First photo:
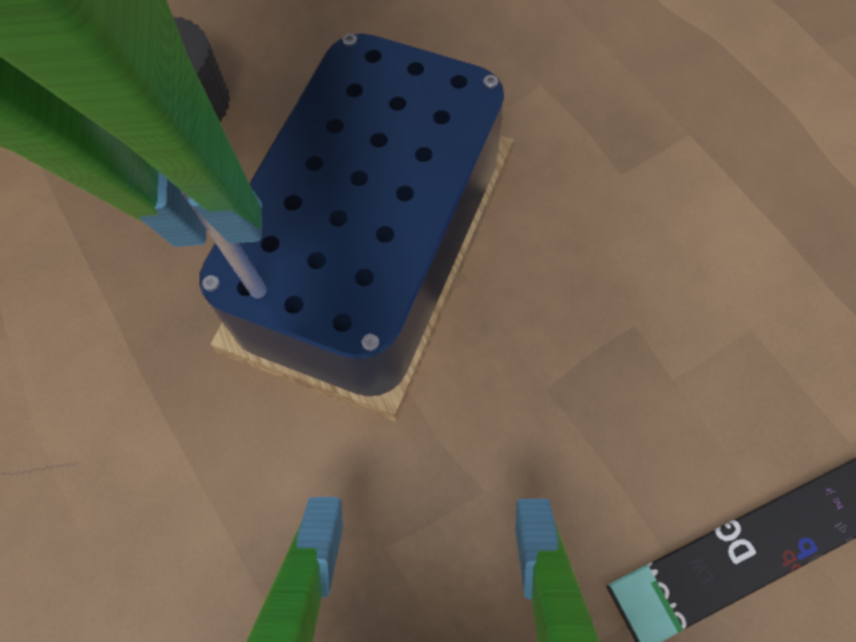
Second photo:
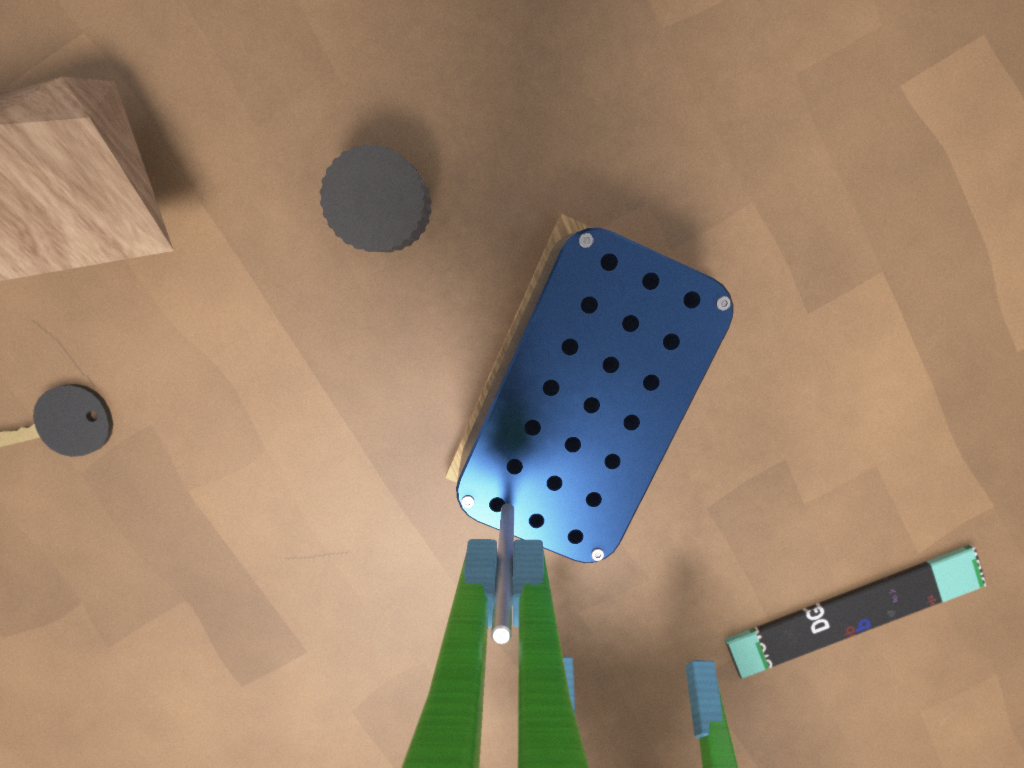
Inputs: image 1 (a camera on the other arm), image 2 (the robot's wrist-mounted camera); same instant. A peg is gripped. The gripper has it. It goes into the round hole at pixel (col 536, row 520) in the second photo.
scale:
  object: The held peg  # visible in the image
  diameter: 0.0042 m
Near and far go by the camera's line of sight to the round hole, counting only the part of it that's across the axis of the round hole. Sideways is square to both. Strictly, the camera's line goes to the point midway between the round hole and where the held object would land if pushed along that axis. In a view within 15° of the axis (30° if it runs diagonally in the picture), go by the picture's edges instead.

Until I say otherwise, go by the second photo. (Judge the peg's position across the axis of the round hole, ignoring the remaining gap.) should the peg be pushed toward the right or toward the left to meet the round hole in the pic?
toward the right
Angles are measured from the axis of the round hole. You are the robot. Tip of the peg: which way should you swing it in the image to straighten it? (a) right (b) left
b
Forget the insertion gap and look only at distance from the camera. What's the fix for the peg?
Move it away from the camera.
